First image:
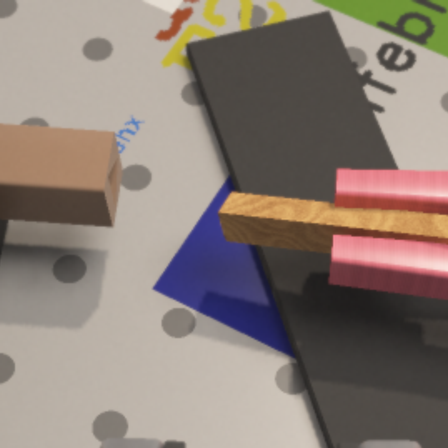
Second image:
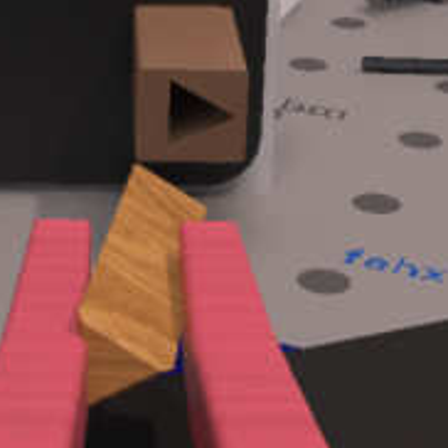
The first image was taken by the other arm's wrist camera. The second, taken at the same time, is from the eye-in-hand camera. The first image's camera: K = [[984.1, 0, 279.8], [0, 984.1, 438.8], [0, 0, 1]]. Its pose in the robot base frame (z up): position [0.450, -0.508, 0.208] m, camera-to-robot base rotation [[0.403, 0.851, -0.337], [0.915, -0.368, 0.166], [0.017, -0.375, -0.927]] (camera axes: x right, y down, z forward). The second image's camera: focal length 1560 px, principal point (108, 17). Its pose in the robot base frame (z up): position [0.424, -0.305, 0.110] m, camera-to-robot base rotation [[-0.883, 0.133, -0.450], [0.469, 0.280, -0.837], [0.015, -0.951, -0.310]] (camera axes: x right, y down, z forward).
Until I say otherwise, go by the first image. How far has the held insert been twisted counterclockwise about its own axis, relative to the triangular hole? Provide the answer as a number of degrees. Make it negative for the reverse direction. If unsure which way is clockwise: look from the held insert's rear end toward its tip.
0
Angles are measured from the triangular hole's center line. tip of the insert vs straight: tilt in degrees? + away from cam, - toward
+10°
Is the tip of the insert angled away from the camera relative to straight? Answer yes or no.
yes
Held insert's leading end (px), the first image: (223, 215)
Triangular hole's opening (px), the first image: (113, 180)
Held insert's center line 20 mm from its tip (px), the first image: (311, 225)
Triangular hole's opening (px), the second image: (191, 116)
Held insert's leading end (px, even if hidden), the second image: (158, 203)
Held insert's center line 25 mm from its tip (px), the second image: (138, 269)
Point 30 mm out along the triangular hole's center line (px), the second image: (203, 203)
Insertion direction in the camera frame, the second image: [0.00, -0.31, 0.95]
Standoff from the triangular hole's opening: 24.7 mm
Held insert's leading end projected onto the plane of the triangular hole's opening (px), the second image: (153, 131)
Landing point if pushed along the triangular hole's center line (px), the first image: (112, 207)
